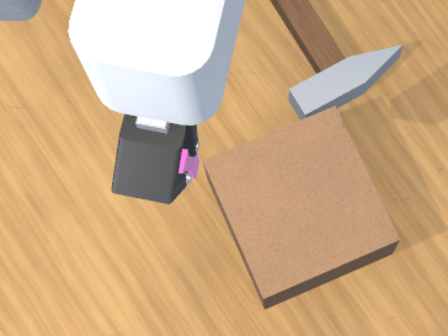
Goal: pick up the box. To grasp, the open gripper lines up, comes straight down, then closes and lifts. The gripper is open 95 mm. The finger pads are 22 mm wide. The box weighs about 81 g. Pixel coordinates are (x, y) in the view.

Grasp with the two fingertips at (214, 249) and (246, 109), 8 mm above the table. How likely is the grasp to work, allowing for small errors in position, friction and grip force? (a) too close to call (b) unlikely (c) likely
b
